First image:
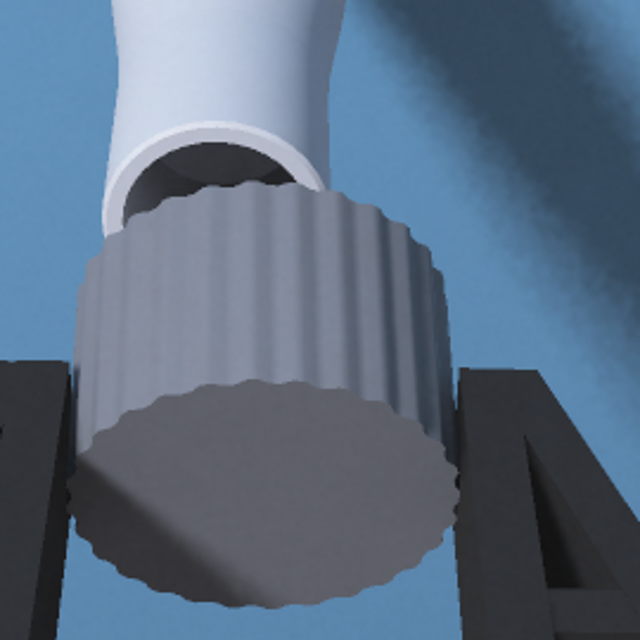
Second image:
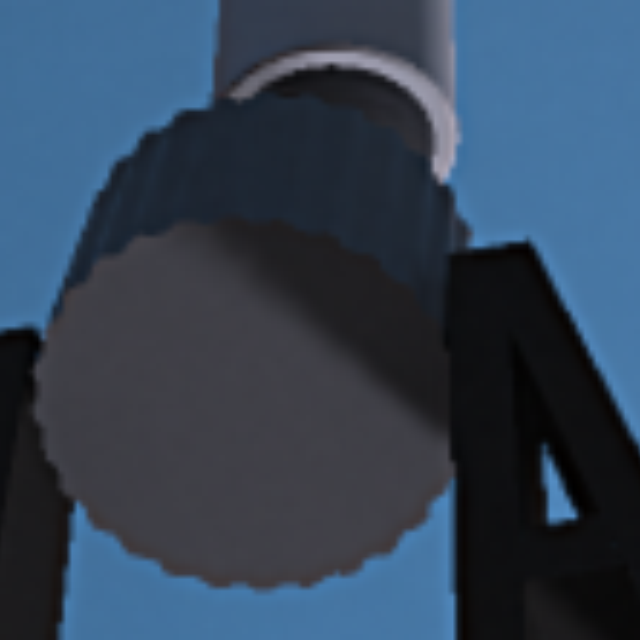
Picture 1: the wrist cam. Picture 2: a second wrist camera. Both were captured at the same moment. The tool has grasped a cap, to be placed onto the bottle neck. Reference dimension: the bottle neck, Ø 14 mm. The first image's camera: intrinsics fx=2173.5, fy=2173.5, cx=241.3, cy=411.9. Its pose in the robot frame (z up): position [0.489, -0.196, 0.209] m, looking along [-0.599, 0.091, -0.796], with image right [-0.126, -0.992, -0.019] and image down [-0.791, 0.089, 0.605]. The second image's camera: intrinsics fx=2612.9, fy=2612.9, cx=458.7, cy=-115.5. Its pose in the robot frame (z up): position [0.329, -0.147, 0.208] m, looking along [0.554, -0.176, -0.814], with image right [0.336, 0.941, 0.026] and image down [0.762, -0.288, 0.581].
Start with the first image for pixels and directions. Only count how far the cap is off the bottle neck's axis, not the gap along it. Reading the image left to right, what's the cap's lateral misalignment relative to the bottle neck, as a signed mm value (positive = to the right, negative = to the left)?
+2.8 mm
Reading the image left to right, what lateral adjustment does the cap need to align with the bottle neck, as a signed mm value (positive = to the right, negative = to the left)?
-2.8 mm
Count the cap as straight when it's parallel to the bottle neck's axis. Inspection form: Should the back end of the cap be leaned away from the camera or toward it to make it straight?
The back end should be leaned 15° toward the camera.
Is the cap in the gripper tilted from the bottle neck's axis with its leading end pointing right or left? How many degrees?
Left, 1 degree
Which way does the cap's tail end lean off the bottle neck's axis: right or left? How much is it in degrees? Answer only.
Right, 1 degree
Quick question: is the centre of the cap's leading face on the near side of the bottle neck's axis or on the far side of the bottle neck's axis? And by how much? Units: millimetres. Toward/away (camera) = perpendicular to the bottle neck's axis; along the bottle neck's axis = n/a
Near side, 0.3 mm
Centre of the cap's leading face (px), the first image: [261, 309]
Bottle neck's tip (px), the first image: [216, 223]
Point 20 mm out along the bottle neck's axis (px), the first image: [206, 425]
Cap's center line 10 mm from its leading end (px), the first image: [262, 449]
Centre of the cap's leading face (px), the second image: [279, 271]
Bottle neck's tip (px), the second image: [333, 143]
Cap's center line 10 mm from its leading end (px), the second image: [256, 371]
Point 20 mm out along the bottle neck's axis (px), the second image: [327, 409]
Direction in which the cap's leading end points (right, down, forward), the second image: [0.05, -0.36, 0.93]
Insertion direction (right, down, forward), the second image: [-0.03, -0.58, 0.81]
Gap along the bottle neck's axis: 9.3 mm
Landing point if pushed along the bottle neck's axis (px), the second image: [284, 154]
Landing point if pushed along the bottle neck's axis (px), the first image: [263, 222]
